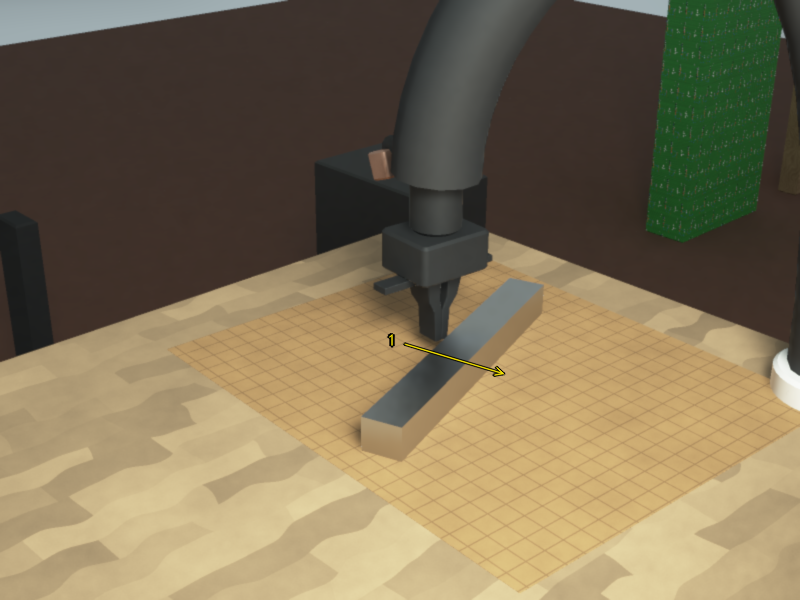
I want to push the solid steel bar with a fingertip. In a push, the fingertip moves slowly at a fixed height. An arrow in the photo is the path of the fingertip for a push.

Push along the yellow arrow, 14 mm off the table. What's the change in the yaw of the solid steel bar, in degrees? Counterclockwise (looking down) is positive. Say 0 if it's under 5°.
15
